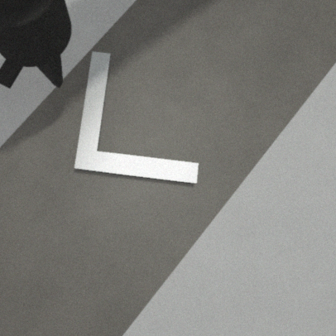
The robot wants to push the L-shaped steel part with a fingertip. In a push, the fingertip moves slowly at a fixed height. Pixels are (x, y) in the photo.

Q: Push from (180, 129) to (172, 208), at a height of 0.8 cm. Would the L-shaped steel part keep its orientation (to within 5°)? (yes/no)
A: no

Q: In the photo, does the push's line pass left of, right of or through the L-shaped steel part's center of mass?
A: Right of it

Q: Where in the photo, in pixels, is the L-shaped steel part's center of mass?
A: (116, 136)

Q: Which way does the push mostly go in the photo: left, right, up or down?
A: down
